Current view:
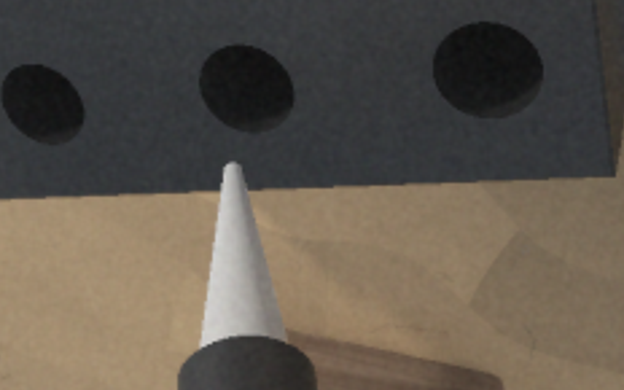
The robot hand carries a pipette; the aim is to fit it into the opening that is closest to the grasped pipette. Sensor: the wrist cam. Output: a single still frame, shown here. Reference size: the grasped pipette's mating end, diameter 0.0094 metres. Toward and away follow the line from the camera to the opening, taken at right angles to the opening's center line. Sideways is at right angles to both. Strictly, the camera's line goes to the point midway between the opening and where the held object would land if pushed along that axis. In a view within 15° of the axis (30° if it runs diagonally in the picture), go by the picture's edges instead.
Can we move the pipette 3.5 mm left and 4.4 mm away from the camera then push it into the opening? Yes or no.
No. That move goes the wrong way. Tilt the pipette's rear end 23° left, pivoting on its leading end. Shift the pipette 3.5 mm left and 4.4 mm toward the camera. Then guide it straight in.
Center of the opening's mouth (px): [246, 89]
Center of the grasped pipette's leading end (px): [232, 169]
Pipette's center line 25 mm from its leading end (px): [244, 344]
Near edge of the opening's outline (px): [268, 53]
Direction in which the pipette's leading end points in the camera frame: [0.00, -0.69, 0.72]
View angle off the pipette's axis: 43°
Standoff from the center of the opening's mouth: 8.2 mm
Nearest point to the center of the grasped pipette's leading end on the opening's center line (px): [222, 125]
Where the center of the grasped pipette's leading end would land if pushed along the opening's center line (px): [255, 132]
